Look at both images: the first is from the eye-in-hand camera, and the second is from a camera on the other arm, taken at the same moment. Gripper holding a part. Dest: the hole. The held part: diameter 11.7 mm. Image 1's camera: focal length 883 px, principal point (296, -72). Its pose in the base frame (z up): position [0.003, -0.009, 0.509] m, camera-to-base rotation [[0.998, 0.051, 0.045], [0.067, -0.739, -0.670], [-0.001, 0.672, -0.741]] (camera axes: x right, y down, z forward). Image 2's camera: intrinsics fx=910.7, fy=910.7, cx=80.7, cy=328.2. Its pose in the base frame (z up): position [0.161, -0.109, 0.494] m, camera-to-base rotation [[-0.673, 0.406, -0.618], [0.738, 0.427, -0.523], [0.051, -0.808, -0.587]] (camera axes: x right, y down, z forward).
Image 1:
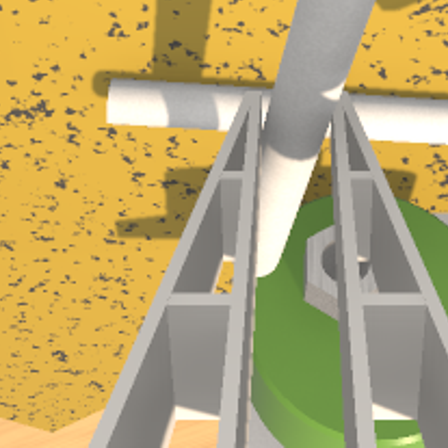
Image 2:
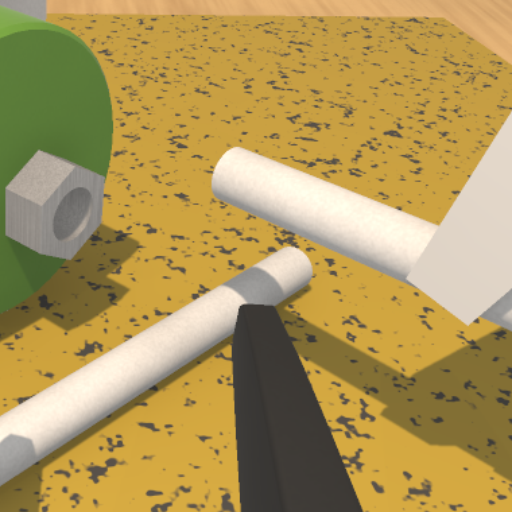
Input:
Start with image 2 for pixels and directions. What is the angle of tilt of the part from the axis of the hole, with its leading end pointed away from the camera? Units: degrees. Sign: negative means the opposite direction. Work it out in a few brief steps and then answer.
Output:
If it were straight, the part would be seen about 62° from end-on
It's seen about 56° from end-on
Its rear end leans 62 - 56 = 6° towards the camera, so its leading end points away from the camera
So: +6
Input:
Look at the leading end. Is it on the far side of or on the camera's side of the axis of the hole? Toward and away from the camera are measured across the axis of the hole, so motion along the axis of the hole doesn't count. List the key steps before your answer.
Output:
Image 2: leading end at (230, 173), hole at (73, 214)
Image 1: leading end at (255, 251), hole at (345, 260)
Let g be the gap along the axis, d the offset away from image 2's camera, and s the offset downward in image 2
s ≈ -21.6 mm
In image 2 it looks 26.2 mm out along the axis: 0.82 g + 0.58 d + 0.04 s = 26.2
In image 1 it looks -20.6 mm across the axis (right is positive): -0.95 d + 0.32 s = -20.6
Solving: g = 22.8 mm, d = 14.4 mm
So: Far side
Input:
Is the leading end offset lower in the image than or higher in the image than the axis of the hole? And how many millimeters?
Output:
Higher, 21.6 mm
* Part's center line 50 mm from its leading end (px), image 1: (292, 136)
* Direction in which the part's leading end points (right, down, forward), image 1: [-0.17, 0.70, 0.70]
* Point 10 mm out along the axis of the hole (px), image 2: (107, 232)
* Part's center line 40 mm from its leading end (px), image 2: (394, 243)
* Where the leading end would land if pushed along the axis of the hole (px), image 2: (146, 139)
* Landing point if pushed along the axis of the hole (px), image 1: (251, 297)
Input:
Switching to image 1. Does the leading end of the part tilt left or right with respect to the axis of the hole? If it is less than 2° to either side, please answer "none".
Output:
Left
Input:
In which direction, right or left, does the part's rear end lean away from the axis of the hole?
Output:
Right
